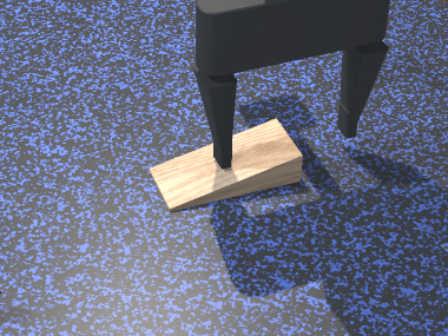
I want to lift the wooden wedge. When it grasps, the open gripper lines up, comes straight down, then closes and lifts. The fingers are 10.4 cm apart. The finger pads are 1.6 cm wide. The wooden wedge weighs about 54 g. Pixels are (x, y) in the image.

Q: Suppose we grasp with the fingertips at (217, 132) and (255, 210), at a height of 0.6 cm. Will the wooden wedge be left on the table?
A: No
